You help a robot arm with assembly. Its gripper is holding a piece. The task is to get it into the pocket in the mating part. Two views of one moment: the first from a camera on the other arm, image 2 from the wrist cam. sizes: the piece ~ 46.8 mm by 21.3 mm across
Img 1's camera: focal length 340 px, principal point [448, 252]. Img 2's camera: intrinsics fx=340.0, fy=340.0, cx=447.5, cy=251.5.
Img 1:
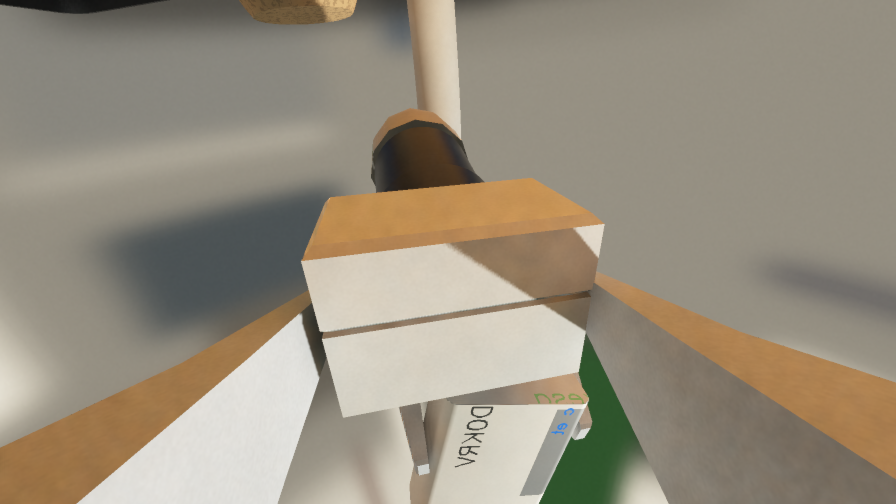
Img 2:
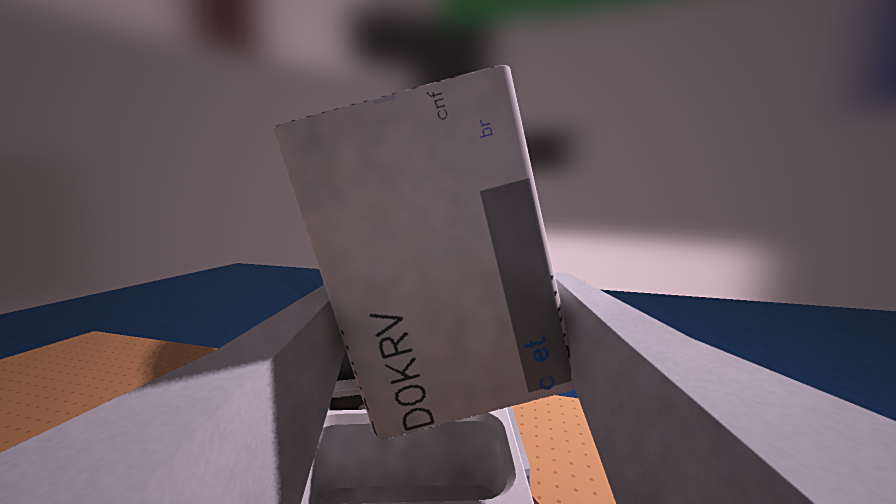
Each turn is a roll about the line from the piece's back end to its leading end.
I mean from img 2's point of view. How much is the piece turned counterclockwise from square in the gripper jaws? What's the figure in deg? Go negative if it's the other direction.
2

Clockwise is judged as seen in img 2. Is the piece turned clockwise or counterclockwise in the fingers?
counterclockwise

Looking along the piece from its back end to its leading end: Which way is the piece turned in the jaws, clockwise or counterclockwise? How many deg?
counterclockwise, 2 degrees

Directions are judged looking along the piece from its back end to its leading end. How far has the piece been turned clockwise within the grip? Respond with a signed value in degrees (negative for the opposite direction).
-2
